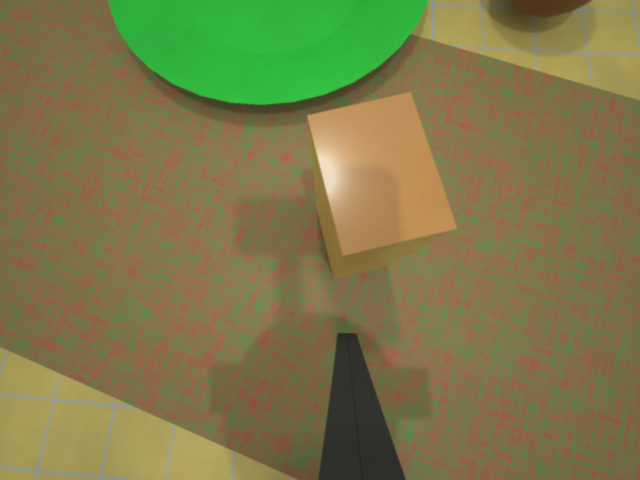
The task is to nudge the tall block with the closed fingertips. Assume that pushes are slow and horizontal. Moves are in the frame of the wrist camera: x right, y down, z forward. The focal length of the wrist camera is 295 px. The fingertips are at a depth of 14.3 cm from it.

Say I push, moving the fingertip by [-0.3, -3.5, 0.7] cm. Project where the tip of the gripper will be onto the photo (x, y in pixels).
[338, 264]

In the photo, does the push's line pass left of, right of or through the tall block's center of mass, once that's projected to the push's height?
Left of it

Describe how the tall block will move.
It slides, and turns clockwise by about 10° (seen from above).
